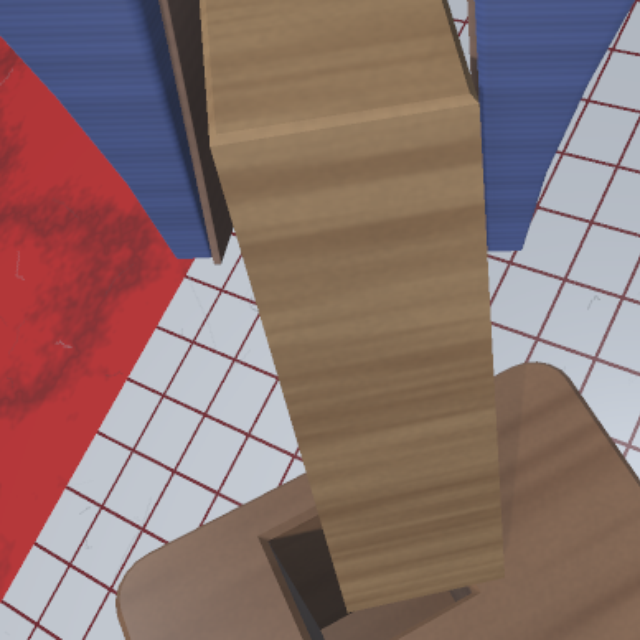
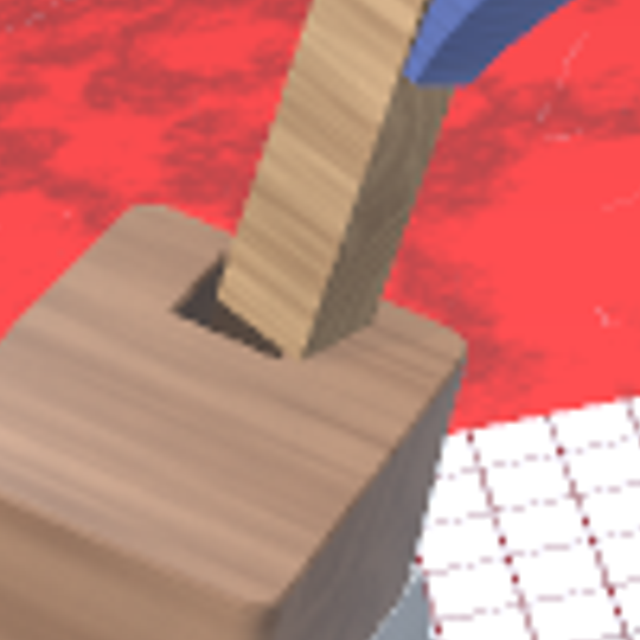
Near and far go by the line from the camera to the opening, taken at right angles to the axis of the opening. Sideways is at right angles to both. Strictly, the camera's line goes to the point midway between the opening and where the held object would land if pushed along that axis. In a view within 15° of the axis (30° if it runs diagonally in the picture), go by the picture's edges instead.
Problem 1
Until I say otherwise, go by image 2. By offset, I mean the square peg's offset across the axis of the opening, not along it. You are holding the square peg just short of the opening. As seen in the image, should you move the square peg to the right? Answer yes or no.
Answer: No
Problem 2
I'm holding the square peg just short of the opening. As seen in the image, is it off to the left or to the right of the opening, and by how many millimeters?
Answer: To the right, 6.8 mm
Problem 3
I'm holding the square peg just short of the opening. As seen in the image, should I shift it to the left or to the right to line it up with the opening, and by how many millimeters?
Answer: To the left, 6.8 mm
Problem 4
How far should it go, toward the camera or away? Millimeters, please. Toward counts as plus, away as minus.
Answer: -1.4 mm
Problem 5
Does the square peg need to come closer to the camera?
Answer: No.
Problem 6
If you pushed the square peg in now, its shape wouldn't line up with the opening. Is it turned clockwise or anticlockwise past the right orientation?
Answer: It's turned clockwise past it.
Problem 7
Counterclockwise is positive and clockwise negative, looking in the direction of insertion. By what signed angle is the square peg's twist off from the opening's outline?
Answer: -16°
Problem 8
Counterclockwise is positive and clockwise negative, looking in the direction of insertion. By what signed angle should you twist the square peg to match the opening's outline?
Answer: +16°
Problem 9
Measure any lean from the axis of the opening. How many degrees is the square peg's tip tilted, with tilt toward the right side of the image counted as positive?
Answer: -5°
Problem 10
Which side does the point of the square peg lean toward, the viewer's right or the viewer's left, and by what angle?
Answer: The viewer's left, 5°
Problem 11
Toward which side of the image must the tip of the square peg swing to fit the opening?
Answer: Right
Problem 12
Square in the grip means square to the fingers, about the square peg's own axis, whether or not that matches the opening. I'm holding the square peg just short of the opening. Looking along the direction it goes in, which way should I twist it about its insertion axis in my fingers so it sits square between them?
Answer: Clockwise
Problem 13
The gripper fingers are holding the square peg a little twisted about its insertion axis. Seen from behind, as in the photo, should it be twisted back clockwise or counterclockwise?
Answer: Clockwise
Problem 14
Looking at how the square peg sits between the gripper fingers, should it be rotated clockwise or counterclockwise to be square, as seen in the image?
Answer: Clockwise
